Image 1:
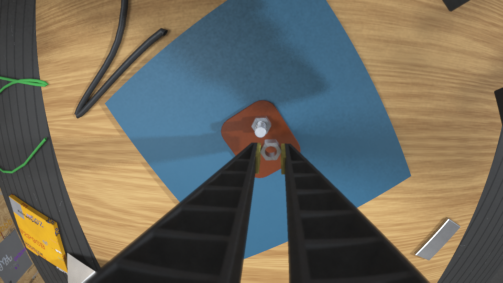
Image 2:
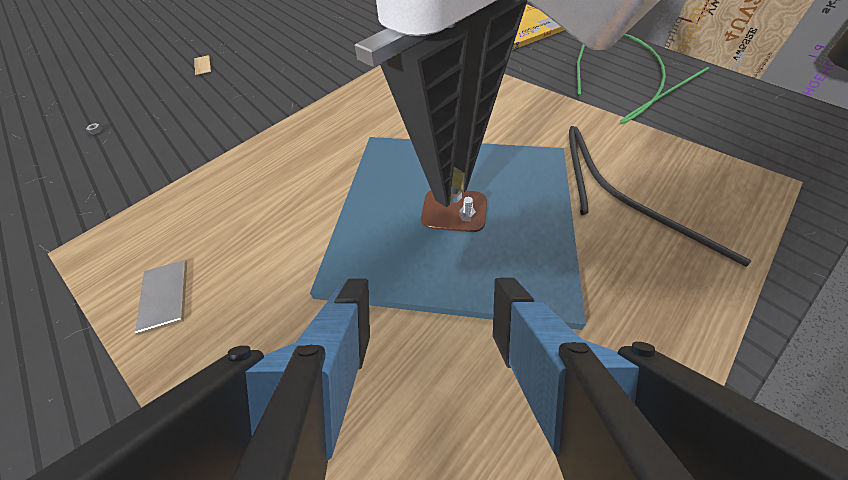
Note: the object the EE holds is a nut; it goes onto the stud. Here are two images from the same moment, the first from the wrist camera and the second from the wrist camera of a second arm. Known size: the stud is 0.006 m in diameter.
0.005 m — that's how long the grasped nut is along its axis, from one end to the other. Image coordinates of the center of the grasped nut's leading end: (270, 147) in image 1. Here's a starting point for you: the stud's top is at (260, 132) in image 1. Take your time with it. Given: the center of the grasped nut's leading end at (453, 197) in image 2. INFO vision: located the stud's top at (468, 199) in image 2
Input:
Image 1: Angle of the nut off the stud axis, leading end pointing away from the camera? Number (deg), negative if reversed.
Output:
-3
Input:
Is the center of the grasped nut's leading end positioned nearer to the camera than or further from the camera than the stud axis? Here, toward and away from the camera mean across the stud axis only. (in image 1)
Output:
Further
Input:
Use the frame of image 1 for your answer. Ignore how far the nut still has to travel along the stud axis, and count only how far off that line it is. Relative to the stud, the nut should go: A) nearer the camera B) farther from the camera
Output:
A
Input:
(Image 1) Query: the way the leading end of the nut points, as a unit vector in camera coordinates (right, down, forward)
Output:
[0.06, -0.39, 0.92]
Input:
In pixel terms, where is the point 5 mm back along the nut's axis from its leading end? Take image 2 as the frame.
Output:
(453, 191)
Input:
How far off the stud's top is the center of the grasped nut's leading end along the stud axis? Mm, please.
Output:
1.5 mm
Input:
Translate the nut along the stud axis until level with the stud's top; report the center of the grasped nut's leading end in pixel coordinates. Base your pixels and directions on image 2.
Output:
(453, 199)
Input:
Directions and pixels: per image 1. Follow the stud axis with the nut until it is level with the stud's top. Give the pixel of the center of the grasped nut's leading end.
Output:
(270, 146)
